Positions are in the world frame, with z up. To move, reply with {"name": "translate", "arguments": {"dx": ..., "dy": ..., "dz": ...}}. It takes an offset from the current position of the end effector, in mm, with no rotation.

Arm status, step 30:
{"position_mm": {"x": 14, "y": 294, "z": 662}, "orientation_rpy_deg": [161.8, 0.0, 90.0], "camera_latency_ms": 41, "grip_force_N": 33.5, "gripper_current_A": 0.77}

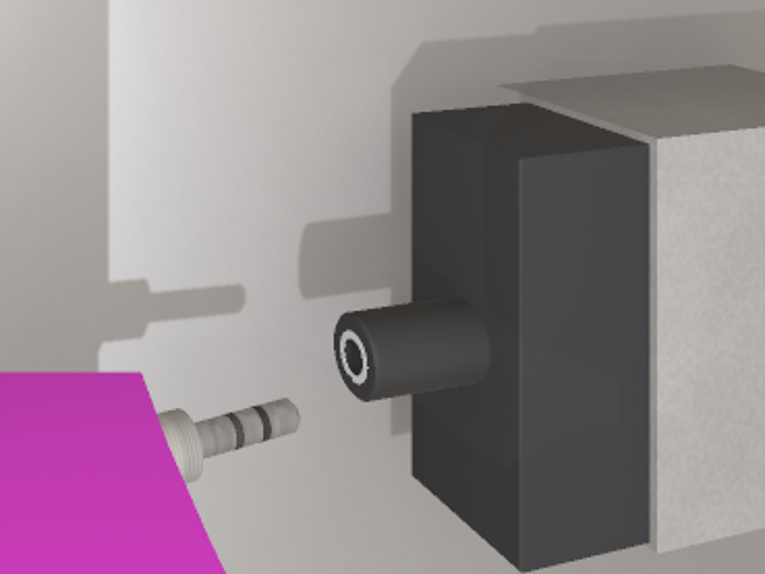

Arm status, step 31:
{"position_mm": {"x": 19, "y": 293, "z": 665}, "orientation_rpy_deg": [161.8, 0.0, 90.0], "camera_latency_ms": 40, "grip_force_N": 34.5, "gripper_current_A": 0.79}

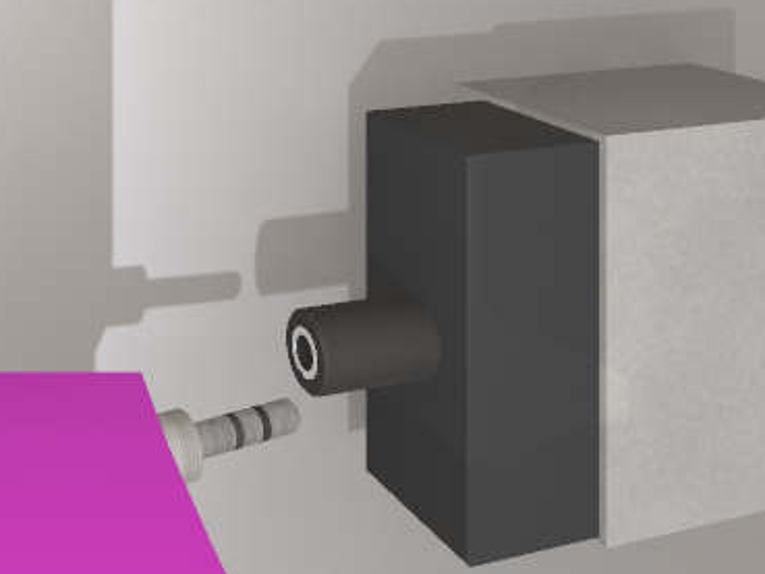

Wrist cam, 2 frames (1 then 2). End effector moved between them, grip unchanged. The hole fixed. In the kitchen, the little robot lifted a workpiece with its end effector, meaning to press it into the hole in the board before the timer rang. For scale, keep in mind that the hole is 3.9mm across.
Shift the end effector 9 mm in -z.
{"name": "translate", "arguments": {"dx": 0, "dy": 0, "dz": -9}}
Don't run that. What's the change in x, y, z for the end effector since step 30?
{"x": 5, "y": -1, "z": 3}
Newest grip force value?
34.5 N
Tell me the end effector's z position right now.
665
